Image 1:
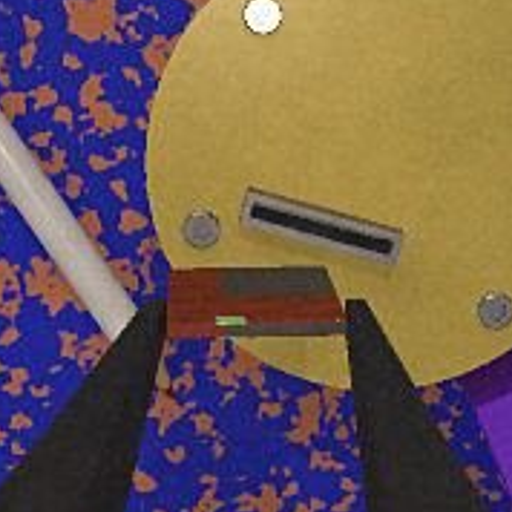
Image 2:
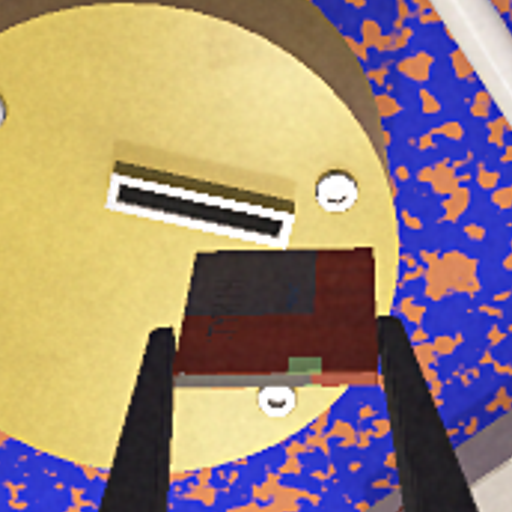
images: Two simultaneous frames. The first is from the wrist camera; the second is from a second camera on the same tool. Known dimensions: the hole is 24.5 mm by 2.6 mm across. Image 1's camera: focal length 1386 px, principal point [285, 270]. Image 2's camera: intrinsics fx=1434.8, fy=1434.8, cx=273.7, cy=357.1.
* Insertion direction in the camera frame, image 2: [0.01, -0.50, 0.86]
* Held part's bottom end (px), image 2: [285, 255]
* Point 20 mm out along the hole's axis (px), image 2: [192, 272]

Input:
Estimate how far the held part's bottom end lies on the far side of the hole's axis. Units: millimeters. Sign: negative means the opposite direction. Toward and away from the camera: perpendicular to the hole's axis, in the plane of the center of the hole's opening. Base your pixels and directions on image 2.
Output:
-3.9

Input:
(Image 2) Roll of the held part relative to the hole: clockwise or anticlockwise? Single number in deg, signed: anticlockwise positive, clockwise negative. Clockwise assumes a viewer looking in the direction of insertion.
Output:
16

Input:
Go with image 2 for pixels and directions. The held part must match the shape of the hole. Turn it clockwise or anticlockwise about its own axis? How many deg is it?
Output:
Clockwise, 16 deg
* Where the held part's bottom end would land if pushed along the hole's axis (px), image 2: [285, 193]
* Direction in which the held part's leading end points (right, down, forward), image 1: [-0.07, -0.23, 0.97]
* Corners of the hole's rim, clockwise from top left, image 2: [120, 185], [282, 222], [278, 237], [117, 201]
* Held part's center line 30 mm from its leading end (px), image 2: [275, 371]
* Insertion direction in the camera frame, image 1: [-0.03, -0.24, 0.97]
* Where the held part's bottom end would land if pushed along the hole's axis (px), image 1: [246, 243]
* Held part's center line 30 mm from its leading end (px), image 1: [256, 325]
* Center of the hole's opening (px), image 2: [200, 211]
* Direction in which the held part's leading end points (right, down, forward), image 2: [0.04, -0.51, 0.86]
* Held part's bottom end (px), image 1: [247, 273]
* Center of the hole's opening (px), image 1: [322, 229]
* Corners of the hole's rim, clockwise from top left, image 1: [254, 202], [393, 241], [389, 256], [250, 217]
